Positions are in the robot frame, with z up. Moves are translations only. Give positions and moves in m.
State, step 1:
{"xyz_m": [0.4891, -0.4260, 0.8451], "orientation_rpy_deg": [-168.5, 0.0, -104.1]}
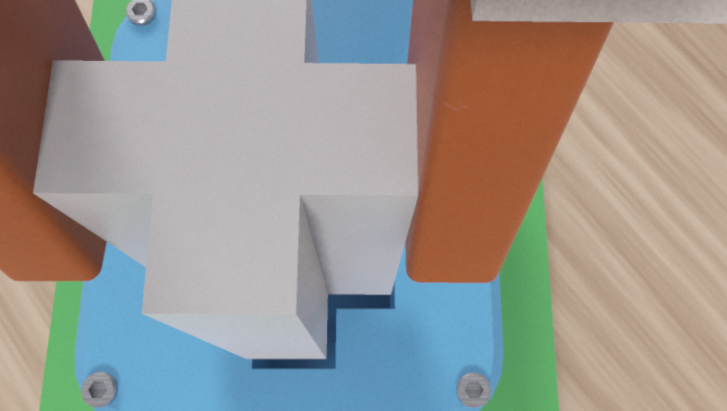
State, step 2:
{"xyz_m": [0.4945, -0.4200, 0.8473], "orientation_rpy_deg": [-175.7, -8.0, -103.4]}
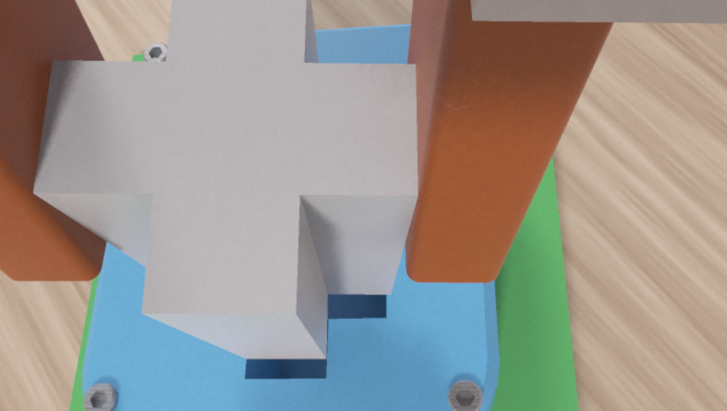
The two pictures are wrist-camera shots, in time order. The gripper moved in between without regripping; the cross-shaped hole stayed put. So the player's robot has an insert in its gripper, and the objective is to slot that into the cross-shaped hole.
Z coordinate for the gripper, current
0.8473 m
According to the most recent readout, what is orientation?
[-175.7, -8.0, -103.4]
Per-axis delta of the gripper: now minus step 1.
[0.0054, 0.0060, 0.0022]
